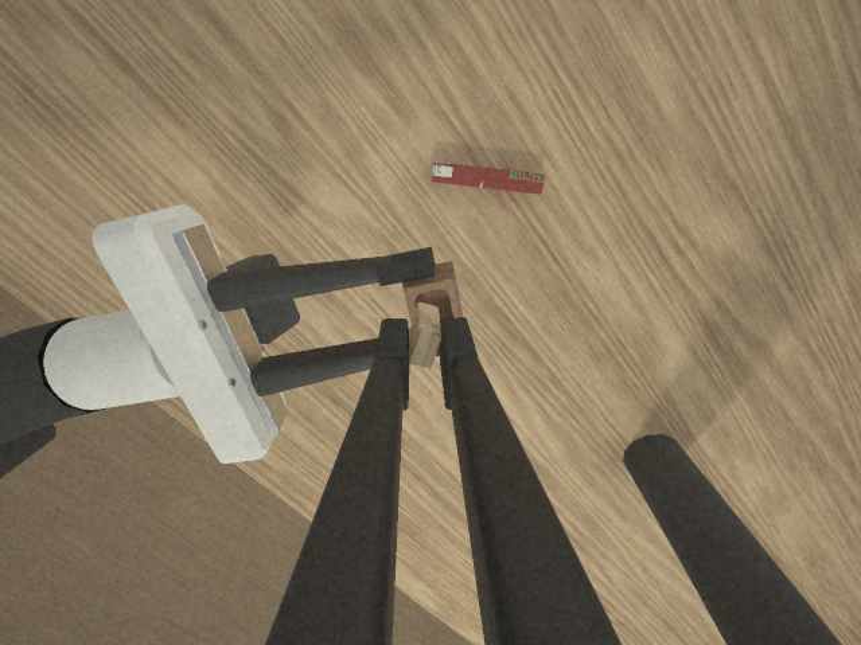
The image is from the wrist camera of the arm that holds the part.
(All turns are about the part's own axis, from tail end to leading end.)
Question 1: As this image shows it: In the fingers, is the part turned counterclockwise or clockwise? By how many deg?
17° clockwise
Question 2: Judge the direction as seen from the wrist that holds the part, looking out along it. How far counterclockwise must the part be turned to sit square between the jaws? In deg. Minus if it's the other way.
17
